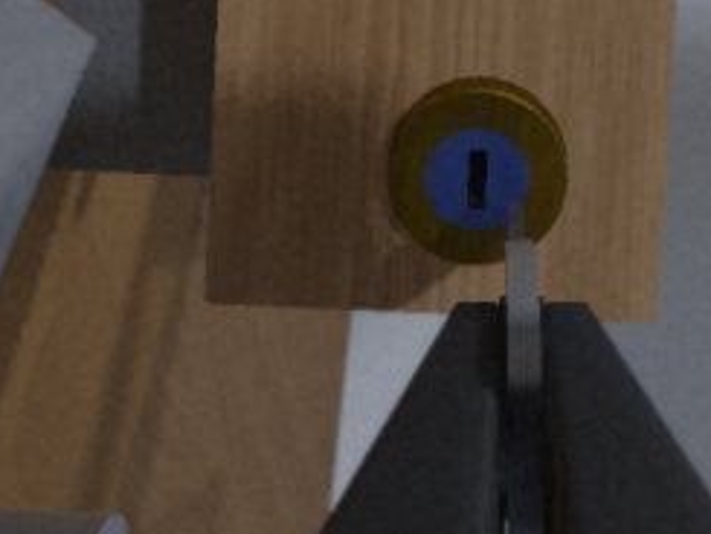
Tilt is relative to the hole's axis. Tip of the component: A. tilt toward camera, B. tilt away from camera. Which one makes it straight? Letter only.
A

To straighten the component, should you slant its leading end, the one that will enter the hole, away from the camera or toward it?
toward

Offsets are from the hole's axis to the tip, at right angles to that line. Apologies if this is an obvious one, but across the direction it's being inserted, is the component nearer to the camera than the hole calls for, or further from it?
further

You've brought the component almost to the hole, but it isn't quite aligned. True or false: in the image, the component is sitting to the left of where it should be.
False
